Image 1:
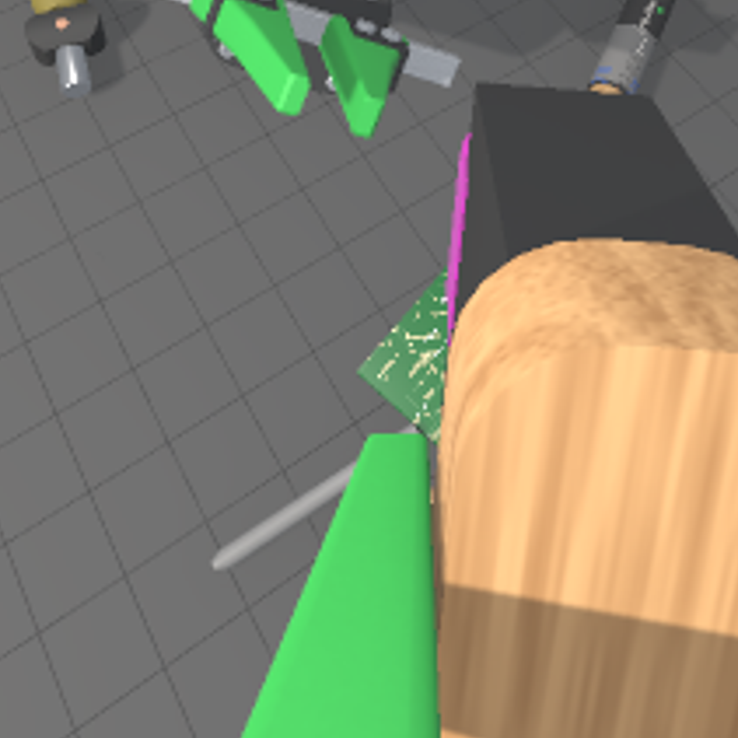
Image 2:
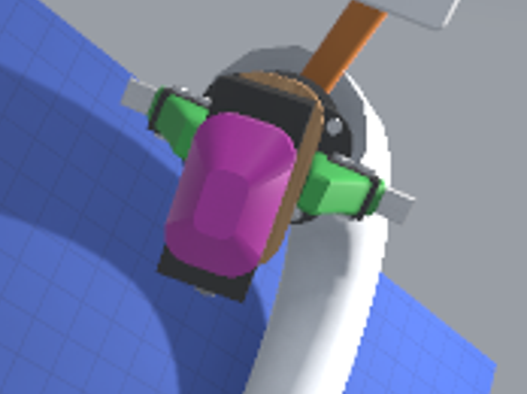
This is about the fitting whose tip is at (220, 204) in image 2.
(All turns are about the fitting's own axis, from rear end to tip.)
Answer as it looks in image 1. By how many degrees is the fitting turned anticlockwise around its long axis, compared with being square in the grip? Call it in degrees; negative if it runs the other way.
-5
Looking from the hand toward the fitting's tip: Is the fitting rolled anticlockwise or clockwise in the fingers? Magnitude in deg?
clockwise, 5°
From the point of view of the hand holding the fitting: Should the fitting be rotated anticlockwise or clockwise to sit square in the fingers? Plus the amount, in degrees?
anticlockwise, 5°
